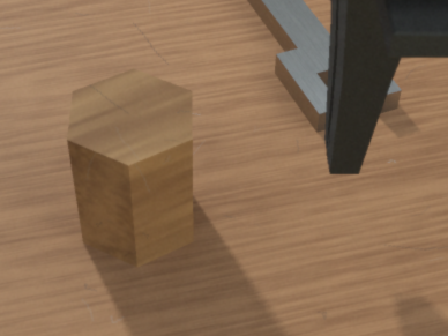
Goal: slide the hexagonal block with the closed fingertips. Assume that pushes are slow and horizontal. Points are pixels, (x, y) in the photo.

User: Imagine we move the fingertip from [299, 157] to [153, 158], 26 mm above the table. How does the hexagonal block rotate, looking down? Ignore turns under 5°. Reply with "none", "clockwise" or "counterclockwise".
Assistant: none
